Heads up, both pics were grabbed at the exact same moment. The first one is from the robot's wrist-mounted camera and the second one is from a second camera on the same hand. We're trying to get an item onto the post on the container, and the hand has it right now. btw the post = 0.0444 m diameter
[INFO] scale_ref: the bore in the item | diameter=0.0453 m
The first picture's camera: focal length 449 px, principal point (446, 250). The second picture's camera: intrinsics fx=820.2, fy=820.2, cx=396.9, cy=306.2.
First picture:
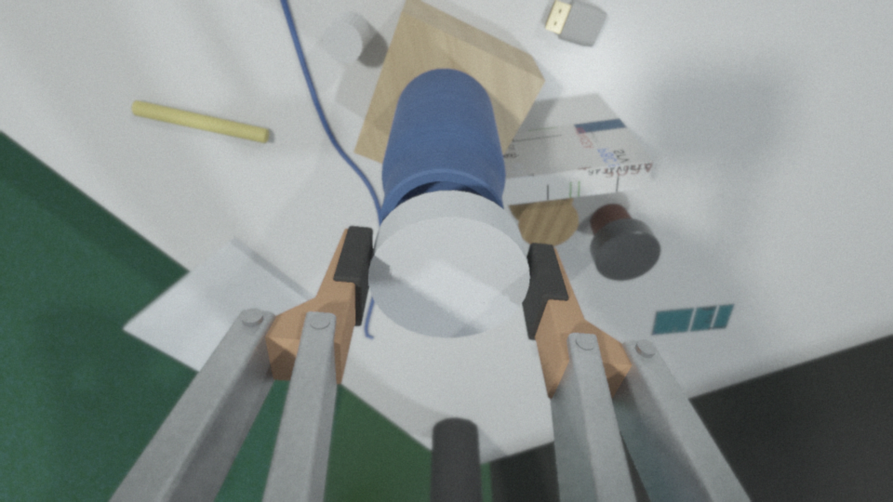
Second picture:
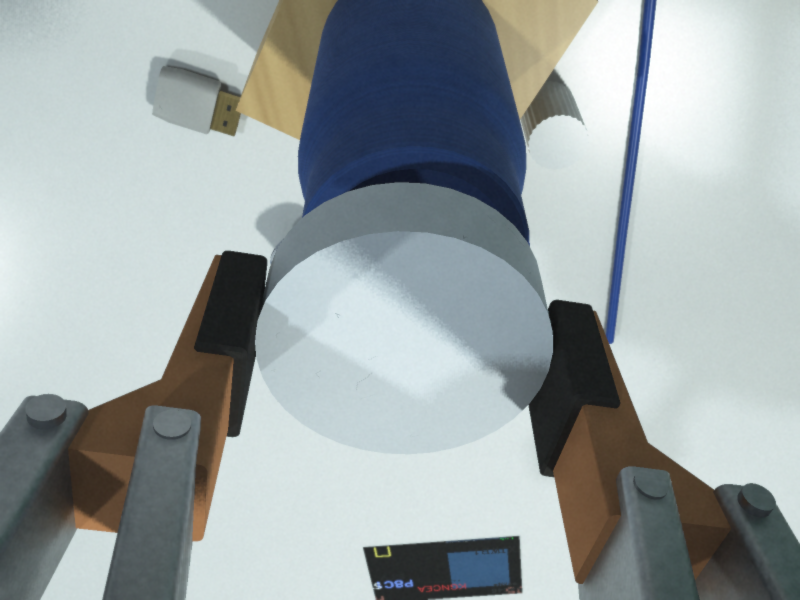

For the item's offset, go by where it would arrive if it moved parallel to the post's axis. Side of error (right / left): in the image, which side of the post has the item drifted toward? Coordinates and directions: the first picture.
Right
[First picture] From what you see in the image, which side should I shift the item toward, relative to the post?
The left
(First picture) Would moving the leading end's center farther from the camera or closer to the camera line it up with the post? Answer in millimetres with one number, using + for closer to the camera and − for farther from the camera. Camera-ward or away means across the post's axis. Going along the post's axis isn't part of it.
+0.3
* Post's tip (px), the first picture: (442, 226)
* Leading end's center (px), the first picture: (448, 254)
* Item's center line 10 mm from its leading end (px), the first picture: (448, 274)
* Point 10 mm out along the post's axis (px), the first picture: (442, 243)
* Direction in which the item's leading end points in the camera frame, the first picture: [0.00, -0.61, 0.79]
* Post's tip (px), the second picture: (414, 253)
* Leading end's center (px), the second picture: (404, 301)
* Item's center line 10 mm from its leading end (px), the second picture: (403, 338)
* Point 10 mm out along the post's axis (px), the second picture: (414, 284)
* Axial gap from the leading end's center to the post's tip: 15.5 mm
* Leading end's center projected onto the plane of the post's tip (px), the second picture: (403, 251)
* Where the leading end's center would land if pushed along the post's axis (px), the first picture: (448, 227)
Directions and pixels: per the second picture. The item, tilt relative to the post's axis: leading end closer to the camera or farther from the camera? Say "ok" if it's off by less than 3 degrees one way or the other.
ok
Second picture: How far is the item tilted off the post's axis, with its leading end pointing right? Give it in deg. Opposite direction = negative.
+0.5
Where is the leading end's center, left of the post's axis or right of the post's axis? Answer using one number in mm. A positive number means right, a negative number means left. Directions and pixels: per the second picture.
-2.0
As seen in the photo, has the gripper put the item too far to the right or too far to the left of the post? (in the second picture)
It has put it too far to the left.
